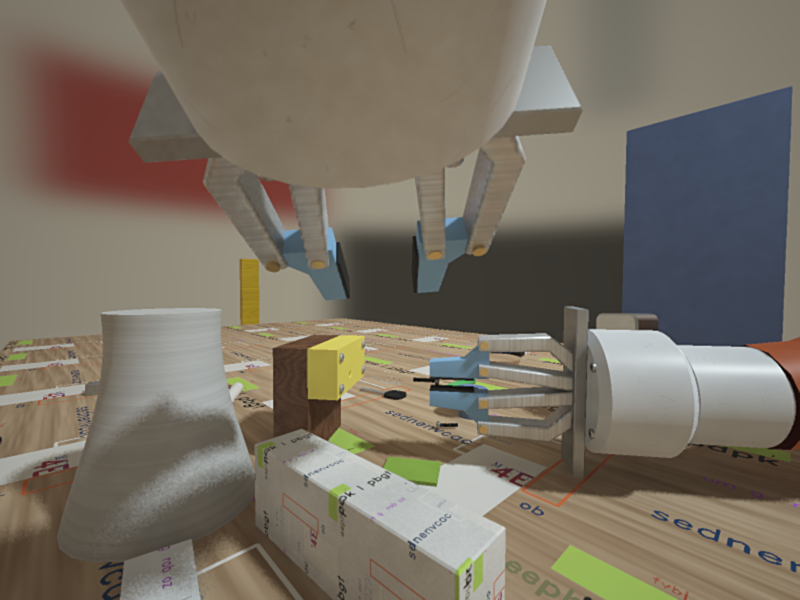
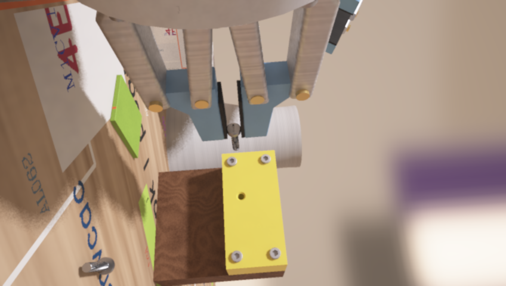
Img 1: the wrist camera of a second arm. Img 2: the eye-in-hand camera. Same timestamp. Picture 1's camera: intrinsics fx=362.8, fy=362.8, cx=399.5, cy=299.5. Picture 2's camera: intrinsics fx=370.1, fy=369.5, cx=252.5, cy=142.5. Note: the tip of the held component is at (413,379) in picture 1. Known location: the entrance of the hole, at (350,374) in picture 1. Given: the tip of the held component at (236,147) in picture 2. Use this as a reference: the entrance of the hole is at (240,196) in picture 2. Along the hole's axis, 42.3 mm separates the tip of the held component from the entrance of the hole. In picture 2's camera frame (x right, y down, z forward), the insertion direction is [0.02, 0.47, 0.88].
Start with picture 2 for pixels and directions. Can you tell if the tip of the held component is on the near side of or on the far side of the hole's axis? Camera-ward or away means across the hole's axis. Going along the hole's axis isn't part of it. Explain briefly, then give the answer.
Picture 2: leading end at (236,147), hole at (240,196)
Picture 1: leading end at (413,379), hole at (350,374)
Let g be the gap along the axis, d the offset away from picture 2's camera, and s the offset to the right in picture 2
s ≈ 0.6 mm
In picture 2 it looks 20.8 mm out along the axis: 0.34 g + 0.94 d = 20.8
In picture 1 it looks 38.7 mm out along the axis: 0.96 g - 0.27 d - 0.08 s = 38.7
Solving: g = 42.3 mm, d = 6.8 mm
So: far side

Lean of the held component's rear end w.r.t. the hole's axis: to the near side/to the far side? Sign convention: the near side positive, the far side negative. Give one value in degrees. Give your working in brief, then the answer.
Leading end at (236,147)
10 mm back along its center line: (234,136)
If it were straight, that would be at (234,136)
The difference has a component of 0.8 px to the far side
At about 2.13 px/mm, that's 0.8 / 2.13 = 0.4 mm
Its rear end leans asin(0.4 / 10) = 2° that way, so its leading end points to the near side
So: -2
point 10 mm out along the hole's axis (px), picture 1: (365,374)
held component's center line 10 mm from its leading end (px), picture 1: (429,380)
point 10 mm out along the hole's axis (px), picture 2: (240,189)
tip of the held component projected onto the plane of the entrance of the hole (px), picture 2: (240,184)
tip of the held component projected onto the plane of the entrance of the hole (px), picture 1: (347,376)
